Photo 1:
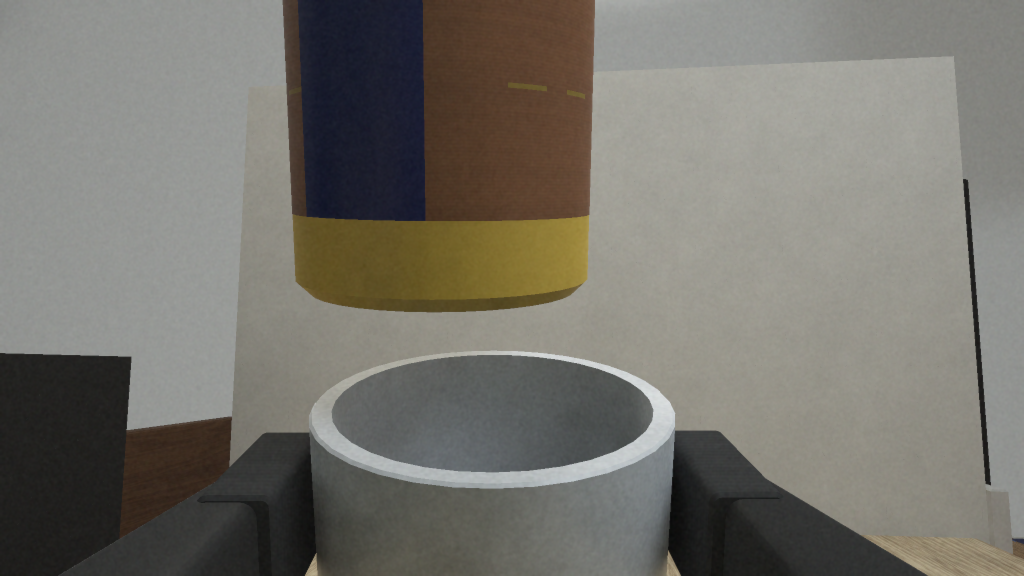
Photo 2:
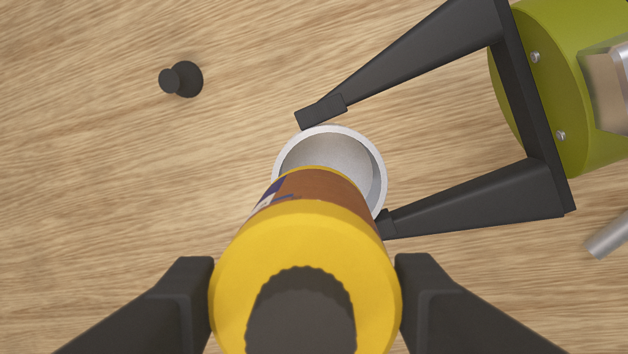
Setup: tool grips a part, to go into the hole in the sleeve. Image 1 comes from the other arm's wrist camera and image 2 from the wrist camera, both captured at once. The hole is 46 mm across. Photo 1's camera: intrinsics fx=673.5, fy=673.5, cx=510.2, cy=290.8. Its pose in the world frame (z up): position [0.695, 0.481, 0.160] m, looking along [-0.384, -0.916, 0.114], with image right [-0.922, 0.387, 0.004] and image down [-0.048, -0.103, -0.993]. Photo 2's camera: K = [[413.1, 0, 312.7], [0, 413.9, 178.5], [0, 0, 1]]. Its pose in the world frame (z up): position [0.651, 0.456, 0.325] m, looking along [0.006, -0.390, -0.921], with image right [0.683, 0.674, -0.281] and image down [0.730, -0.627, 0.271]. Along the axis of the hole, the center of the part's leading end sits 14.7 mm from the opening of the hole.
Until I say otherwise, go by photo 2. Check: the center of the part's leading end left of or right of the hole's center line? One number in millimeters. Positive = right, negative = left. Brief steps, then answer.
Leading end at (313, 218), hole at (329, 184)
Gap along the axis ≈ 14.7 mm
Pushed straight in, it lands at (313, 209)
Its miss has a component of 16.1 px left
Scale that way ≈ 2.25 px/mm
Offset = 16.1 / 2.25 = 7.2 mm
Final answer: -7.2

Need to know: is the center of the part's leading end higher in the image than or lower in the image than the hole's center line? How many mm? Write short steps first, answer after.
Leading end at (313, 218), hole at (329, 184)
Gap along the axis ≈ 14.7 mm
Pushed straight in, it lands at (313, 209)
Its miss has a component of 25.4 px down in the image
Scale that way ≈ 2.2 px/mm
Offset = 25.4 / 2.2 = 11.5 mm
Final answer: lower, 11.5 mm

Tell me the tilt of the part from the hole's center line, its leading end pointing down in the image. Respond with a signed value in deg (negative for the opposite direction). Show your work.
Leading end at (313, 218)
50 mm back along its center line: (308, 264)
If it were straight, that would be at (314, 262)
The difference has a component of 1.9 px down in the image
At about 3.26 px/mm, that's 1.9 / 3.26 = 0.6 mm
Its back end leans asin(0.6 / 50) = 1° that way, so its leading end points up in the image
Final answer: -1
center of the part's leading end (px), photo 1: (444, 287)
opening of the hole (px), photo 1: (493, 400)
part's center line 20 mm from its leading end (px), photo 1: (443, 158)
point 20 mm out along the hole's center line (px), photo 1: (493, 265)
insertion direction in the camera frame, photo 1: [-0.01, 0.98, 0.20]
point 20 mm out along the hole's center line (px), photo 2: (331, 193)
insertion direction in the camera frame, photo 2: [0.00, -0.16, 0.99]
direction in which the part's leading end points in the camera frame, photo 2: [0.03, -0.18, 0.98]
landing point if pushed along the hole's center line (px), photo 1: (445, 376)

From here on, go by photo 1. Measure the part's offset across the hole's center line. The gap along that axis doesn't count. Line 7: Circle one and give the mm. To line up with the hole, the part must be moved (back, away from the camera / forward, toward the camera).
Forward, toward the camera, 11.4 mm

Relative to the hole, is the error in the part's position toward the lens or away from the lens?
Away from the lens
